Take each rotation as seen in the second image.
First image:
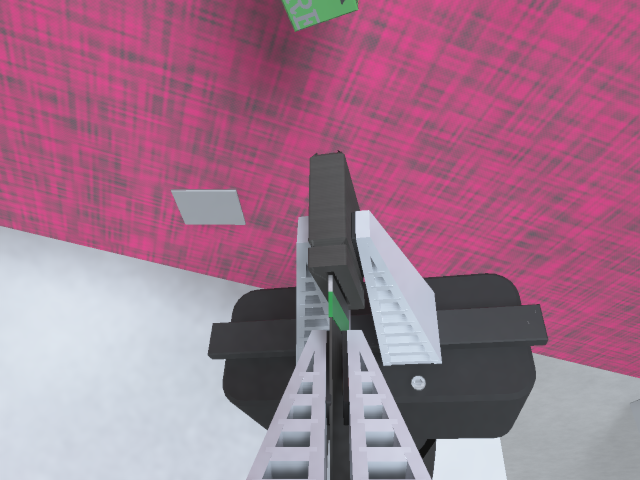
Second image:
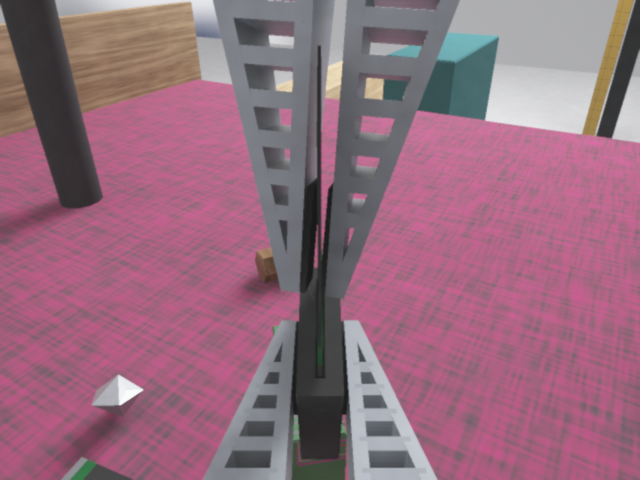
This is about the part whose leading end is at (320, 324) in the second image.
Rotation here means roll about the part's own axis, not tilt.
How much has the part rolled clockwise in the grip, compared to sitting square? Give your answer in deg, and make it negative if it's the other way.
-10
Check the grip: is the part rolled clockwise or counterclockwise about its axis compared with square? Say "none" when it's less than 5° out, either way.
Counterclockwise
